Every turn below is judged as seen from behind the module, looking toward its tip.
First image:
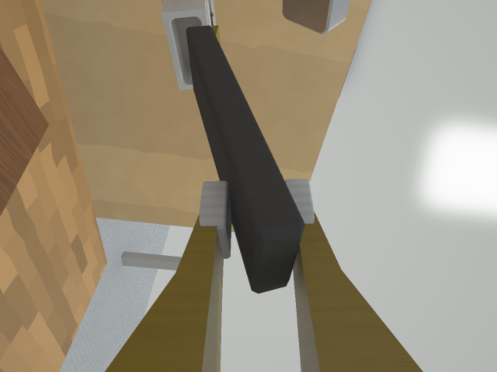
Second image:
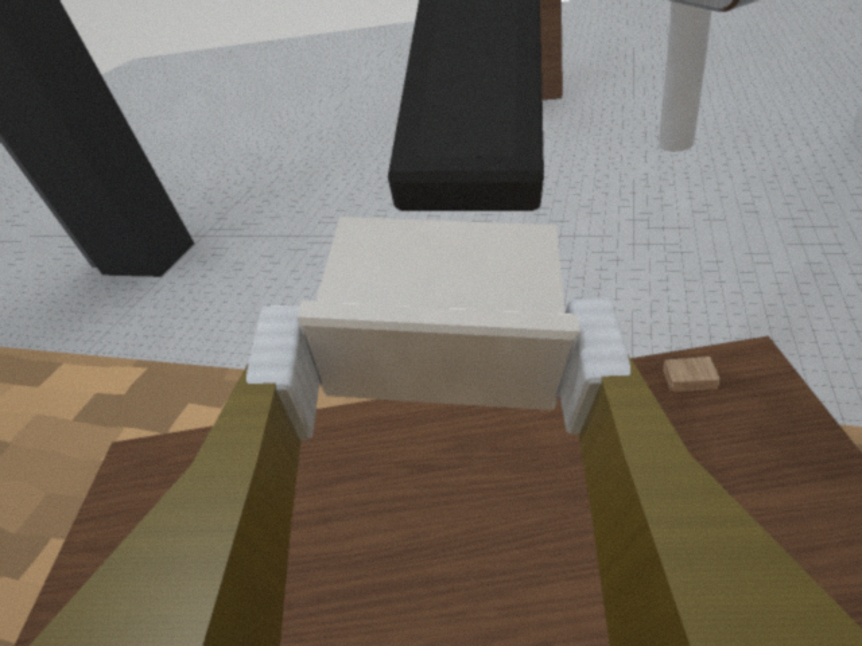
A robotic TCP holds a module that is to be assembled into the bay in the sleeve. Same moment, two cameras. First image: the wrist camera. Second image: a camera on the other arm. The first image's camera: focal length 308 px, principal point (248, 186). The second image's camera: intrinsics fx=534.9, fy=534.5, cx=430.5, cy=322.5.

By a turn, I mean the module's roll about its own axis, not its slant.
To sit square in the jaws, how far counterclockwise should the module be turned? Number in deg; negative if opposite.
3

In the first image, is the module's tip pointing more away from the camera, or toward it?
away

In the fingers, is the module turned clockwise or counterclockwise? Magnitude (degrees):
3° clockwise
